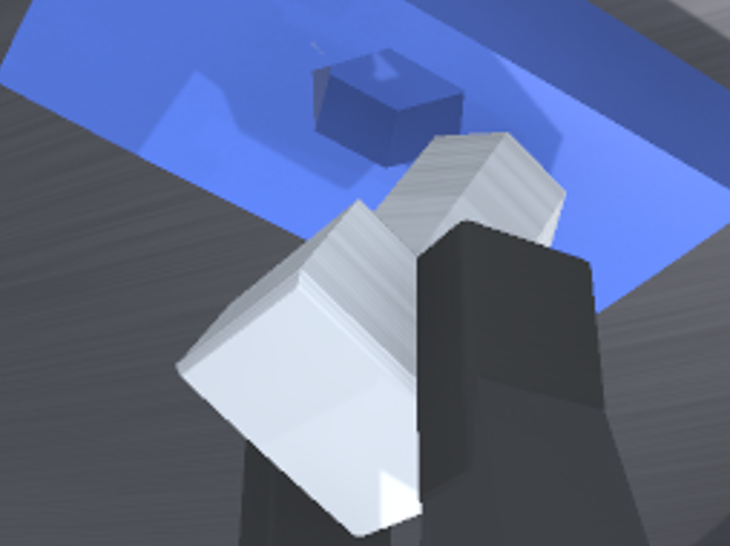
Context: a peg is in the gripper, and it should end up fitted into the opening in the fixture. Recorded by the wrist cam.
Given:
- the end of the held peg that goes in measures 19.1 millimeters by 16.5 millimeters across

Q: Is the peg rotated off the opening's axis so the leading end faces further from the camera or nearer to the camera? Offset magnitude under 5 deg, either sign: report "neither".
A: further
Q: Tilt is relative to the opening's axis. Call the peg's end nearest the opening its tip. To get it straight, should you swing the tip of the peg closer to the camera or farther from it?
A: closer
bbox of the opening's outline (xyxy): [312, 50, 463, 166]
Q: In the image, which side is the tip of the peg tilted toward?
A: Right
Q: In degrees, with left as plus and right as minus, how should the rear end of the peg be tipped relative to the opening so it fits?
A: -19°
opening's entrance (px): (387, 111)
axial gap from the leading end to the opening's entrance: 4 mm
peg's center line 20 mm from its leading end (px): (416, 303)
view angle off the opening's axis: 47 deg
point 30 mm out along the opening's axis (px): (339, 329)
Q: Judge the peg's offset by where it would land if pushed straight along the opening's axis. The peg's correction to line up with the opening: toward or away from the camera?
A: Toward
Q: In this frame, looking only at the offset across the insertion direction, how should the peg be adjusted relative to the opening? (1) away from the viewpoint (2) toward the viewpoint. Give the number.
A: 2
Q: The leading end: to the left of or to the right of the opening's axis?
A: right
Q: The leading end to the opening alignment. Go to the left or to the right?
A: left
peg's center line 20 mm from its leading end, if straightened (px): (474, 337)
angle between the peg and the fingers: 31 deg
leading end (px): (492, 194)
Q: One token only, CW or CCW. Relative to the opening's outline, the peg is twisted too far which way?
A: CW
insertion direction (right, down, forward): [0.15, -0.70, 0.70]
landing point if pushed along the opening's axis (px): (495, 171)
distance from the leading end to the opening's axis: 15 mm
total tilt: 21 deg
